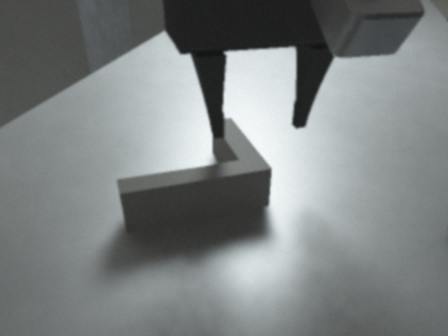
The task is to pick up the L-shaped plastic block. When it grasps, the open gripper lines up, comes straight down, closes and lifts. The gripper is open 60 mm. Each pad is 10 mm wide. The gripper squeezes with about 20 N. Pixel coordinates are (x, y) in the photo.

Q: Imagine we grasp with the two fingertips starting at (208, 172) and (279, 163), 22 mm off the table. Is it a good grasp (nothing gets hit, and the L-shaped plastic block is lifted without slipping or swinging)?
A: Yes.
